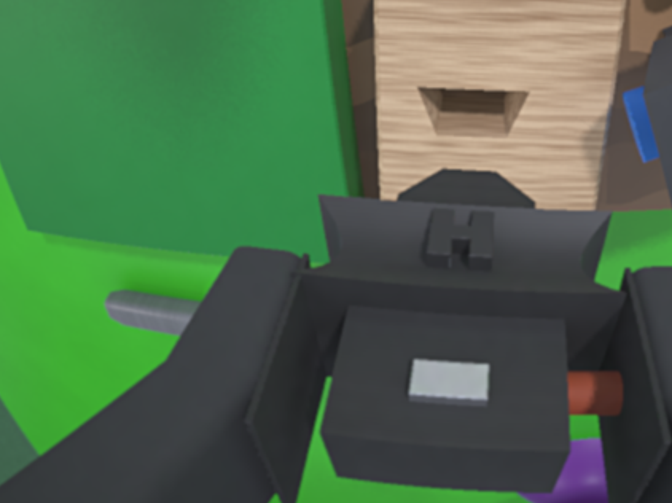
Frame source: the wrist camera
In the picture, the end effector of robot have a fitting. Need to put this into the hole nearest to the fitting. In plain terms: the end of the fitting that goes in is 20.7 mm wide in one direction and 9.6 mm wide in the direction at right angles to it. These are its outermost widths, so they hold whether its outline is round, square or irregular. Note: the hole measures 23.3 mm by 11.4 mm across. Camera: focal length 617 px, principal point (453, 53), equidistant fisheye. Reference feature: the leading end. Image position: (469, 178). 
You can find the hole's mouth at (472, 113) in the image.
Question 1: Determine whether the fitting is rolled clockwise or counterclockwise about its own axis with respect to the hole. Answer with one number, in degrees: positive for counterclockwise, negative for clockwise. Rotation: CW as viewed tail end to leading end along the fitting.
0
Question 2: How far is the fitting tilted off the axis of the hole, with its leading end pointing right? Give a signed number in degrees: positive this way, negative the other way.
1
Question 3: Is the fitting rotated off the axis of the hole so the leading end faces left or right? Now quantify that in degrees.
Right, 1°
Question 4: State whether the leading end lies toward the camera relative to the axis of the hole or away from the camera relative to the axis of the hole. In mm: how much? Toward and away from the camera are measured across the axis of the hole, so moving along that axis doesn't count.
Toward, 2.5 mm
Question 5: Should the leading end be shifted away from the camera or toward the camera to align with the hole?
Away
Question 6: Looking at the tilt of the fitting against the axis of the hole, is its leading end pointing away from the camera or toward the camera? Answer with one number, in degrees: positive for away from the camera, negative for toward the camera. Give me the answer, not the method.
-8
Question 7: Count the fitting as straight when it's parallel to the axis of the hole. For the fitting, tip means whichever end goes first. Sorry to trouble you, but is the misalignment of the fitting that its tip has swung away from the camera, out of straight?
No
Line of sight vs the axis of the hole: 28°
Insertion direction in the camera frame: [0.05, -0.38, 0.92]
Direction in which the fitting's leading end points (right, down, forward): [0.07, -0.50, 0.86]
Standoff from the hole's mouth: 28.0 mm
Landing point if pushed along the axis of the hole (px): (472, 102)
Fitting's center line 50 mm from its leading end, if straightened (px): (454, 440)
